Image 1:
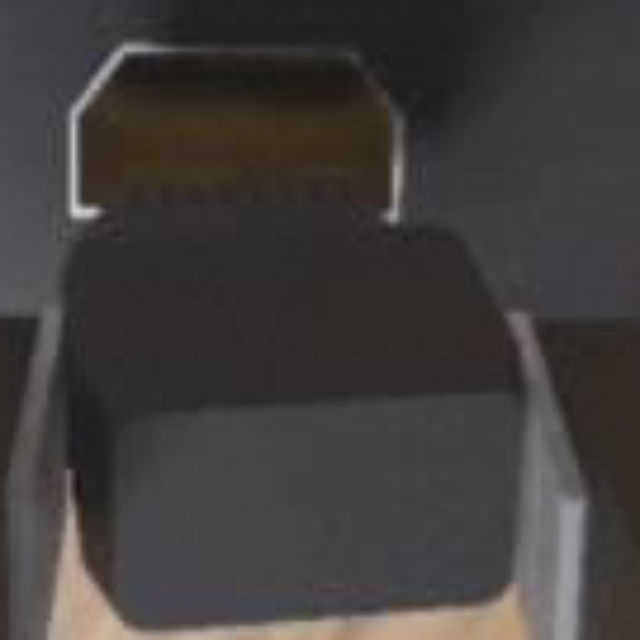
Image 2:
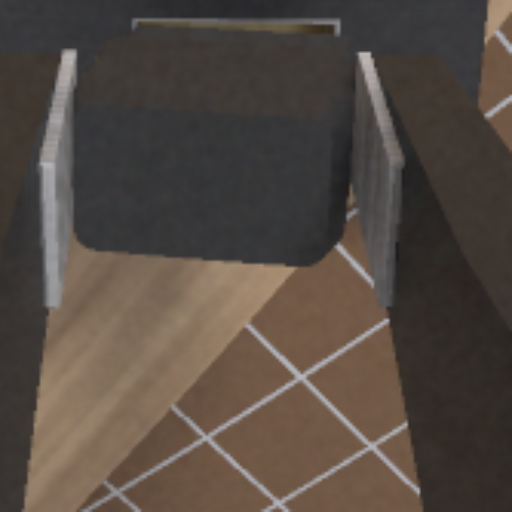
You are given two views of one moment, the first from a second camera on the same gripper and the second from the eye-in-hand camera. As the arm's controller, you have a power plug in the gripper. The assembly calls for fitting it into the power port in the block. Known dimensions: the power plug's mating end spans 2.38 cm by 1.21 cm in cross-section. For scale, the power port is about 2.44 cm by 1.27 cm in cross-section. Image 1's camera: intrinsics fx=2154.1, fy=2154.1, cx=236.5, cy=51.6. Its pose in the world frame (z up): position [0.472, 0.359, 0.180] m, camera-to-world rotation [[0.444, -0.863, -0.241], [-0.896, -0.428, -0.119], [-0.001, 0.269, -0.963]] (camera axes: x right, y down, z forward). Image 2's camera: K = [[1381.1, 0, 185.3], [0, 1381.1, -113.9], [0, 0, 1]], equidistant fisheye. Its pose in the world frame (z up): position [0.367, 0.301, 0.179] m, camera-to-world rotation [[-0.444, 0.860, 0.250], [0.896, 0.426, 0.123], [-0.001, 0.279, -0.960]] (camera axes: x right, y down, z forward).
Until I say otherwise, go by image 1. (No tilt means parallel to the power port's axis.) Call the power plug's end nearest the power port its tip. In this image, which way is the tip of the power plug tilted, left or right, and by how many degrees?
Left, 9 degrees
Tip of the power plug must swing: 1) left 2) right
2
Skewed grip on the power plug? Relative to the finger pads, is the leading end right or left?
left
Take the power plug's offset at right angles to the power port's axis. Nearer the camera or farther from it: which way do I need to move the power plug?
Nearer the camera.
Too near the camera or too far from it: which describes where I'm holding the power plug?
Too far from it.
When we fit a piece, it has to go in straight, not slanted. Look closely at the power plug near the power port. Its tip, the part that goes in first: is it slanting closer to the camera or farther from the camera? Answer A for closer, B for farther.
A
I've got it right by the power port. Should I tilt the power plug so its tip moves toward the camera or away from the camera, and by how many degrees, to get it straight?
Tip away from the camera, 6°
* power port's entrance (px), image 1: [236, 133]
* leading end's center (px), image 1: [234, 256]
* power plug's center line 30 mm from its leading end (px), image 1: [312, 492]
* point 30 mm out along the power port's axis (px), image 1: [235, 278]
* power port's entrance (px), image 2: [235, 70]
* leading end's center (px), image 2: [240, 80]
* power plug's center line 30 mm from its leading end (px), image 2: [203, 178]
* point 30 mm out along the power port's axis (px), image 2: [244, 186]
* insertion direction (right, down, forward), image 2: [0.00, -0.28, 0.96]
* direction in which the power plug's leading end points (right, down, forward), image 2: [0.15, -0.17, 0.97]
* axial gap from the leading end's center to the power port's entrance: 14 mm
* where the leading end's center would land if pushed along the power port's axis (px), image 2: [236, 34]
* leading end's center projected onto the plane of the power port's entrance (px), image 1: [234, 192]
